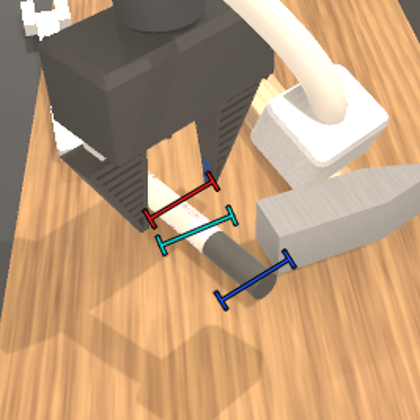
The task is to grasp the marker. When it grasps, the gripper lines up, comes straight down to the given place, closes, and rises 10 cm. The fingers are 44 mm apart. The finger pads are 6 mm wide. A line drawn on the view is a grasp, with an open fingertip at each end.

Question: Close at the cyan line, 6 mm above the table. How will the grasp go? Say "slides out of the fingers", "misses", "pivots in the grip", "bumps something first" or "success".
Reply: success
